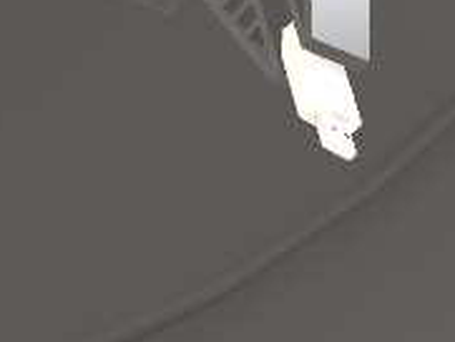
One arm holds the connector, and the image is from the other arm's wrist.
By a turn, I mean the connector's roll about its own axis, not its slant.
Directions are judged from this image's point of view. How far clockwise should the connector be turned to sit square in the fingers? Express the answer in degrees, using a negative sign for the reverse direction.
-8
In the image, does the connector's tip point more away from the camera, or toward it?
toward
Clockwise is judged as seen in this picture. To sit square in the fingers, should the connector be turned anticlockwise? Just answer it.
yes
